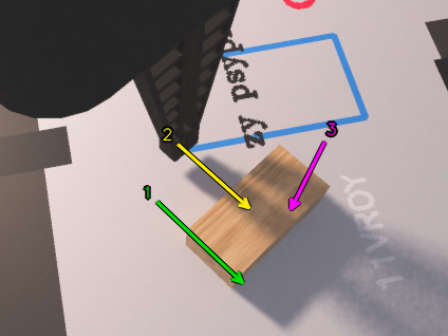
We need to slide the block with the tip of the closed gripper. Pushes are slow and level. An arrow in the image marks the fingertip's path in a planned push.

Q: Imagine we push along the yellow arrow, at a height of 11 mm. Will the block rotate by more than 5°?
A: No.
